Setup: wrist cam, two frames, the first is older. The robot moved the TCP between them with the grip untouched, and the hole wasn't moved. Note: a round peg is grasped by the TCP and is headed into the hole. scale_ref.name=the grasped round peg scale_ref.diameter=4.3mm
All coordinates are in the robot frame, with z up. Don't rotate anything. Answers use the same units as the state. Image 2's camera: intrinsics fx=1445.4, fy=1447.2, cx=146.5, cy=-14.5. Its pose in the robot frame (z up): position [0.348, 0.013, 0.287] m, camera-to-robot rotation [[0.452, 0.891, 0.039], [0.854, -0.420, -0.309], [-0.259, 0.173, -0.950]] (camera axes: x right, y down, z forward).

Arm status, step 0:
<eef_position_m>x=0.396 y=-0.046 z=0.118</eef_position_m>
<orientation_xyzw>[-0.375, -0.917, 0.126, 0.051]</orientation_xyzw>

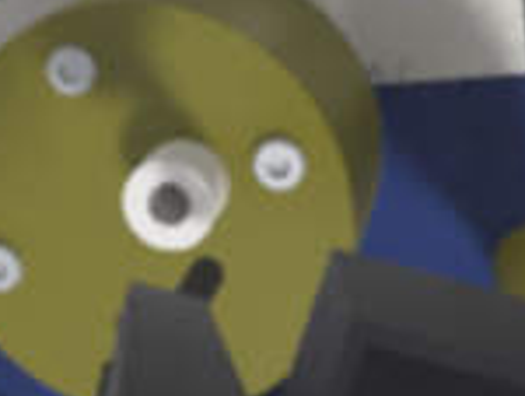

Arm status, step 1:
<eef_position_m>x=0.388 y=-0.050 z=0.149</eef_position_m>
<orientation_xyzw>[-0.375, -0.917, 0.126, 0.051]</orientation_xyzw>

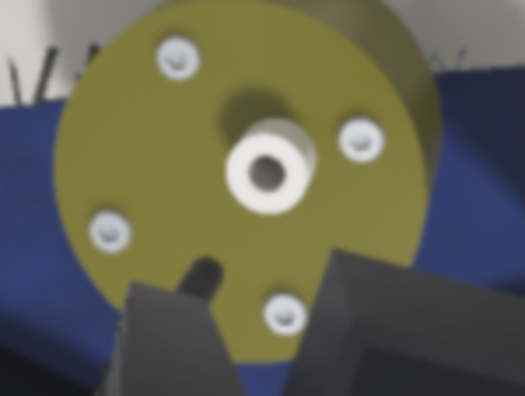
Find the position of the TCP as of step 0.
x=0.396 y=-0.046 z=0.118
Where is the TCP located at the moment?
x=0.388 y=-0.050 z=0.149
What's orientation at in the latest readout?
[-0.375, -0.917, 0.126, 0.051]
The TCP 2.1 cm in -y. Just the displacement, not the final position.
x=0.000 y=-0.021 z=0.000
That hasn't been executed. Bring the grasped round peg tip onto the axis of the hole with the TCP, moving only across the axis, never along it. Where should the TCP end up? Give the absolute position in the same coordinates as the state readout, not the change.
x=0.388 y=-0.050 z=0.149
